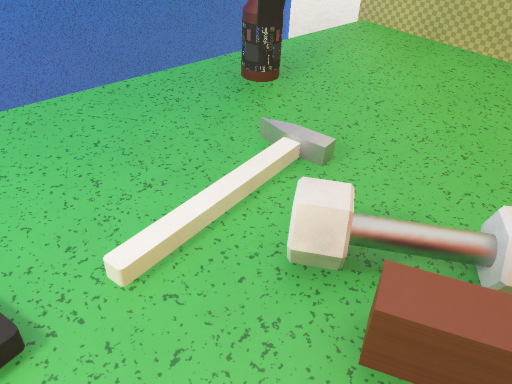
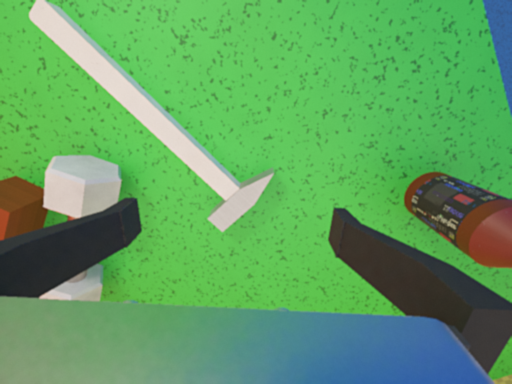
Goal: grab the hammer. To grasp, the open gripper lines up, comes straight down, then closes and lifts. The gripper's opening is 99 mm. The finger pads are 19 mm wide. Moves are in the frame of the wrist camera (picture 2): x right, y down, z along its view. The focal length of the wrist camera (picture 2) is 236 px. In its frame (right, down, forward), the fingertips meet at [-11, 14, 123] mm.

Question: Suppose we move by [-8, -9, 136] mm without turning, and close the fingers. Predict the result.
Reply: It's held firmly, and lifts cleanly.

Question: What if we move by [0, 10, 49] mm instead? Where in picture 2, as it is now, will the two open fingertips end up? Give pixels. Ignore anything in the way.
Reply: [173, 221] and [309, 228]

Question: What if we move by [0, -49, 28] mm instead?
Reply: [161, 133] and [316, 141]

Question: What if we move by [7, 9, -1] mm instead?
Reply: [152, 232] and [345, 242]

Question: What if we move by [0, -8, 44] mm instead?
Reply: [170, 197] and [310, 204]

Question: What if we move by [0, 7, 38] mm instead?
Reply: [167, 220] and [312, 227]

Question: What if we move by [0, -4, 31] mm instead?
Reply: [162, 204] and [314, 212]

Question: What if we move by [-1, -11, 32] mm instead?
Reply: [163, 192] and [314, 200]

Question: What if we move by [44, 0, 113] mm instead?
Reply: [239, 203] and [338, 208]
